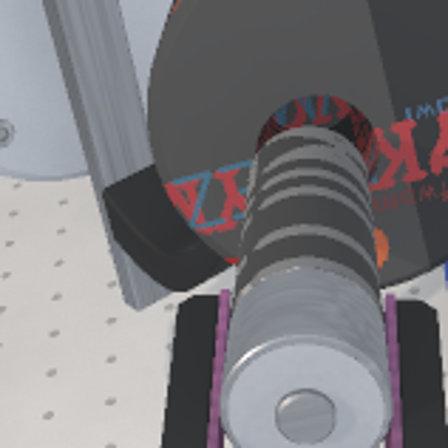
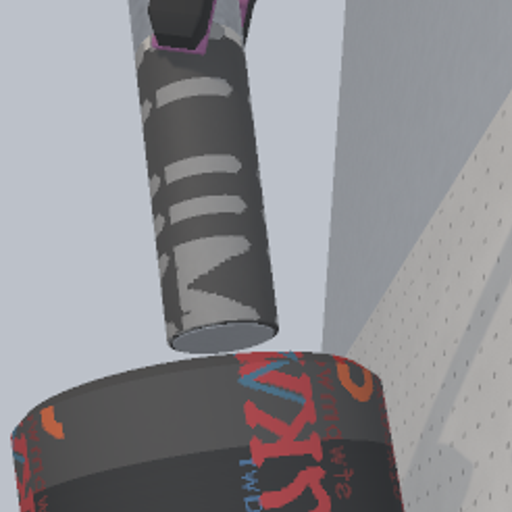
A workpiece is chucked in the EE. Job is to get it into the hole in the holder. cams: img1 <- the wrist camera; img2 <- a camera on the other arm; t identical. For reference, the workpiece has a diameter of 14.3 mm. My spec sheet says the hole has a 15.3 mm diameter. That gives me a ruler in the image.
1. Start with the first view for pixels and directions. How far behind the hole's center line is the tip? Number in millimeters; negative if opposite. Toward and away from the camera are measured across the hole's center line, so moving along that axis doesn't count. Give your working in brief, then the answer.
The first view: tip at (308,182), hole at (317,155)
The second view: tip at (223,340), hole at (224,396)
Let g be the gap along the axis, d the offset away from the first view's camera, and s the offset to the right in the first view
s ≈ -1.4 mm
In the first view it looks 3.1 mm out along the axis: 0.32 g + 0.95 d + 0.01 s = 3.1
In the second view it looks 7.0 mm out along the axis: 0.97 g - 0.24 s = 7.0
Solving: g = 6.9 mm, d = 1.0 mm
=> 1.0
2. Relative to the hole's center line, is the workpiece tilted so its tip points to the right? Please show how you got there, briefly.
Tip at (308,182)
50 mm back along its center line: (305,412)
If it were straight, that would be at (329,391)
The difference has a component of 25.9 px to the left
At about 12.22 px/mm, that's 25.9 / 12.22 = 2.1 mm
Its tail end leans asin(2.1 / 50) = 2° that way, so its tip points to the right
=> Yes
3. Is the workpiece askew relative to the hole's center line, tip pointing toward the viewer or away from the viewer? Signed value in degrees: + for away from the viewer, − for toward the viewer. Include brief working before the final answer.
If it were straight, the workpiece would be seen about 20° from end-on
It's seen about 22° from end-on
Its tail end leans 22 - 20 = 2° away from the viewer, so its tip points toward the viewer
=> -2
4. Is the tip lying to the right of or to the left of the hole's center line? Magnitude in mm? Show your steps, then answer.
Tip at (308,182), hole at (317,155)
Gap along the axis ≈ 6.8 mm
Pushed straight in, it lands at (306,163)
Its miss has a component of 11.4 px to the left
Scale that way ≈ 8.05 px/mm
Offset = 11.4 / 8.05 = 1.4 mm
=> 1.4 mm left
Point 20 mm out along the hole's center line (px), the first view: (324,213)
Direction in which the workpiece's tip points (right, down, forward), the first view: [0.02, -0.48, 0.88]
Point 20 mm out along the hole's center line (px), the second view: (201,247)
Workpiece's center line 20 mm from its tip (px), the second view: (205,187)
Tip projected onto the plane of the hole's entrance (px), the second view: (231,392)
